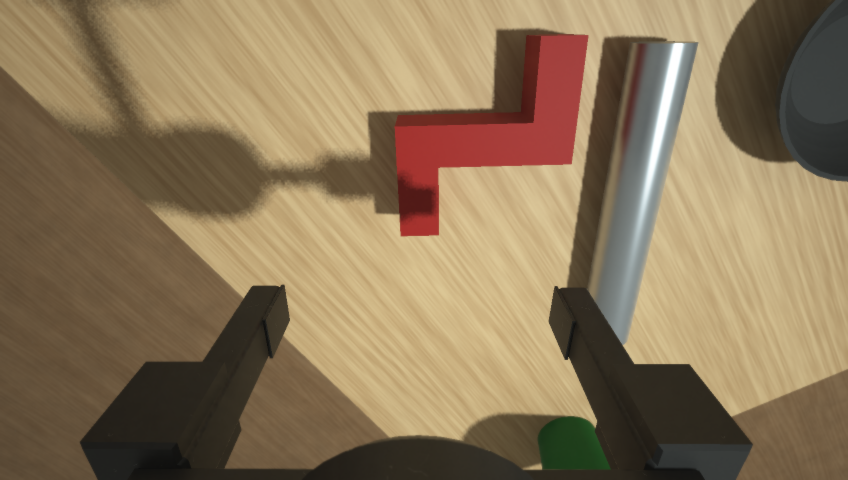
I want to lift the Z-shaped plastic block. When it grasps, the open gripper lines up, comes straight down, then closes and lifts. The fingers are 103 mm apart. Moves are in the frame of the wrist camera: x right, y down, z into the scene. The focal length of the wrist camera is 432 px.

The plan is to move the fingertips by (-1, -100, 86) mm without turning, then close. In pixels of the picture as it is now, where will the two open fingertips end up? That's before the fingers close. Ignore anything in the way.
(333, 112) and (507, 114)

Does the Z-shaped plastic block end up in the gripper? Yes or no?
No

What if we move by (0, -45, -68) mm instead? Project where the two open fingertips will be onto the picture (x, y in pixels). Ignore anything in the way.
(194, 150) and (636, 154)

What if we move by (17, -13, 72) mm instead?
(358, 260) and (543, 262)

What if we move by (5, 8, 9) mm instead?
(306, 319) and (556, 320)
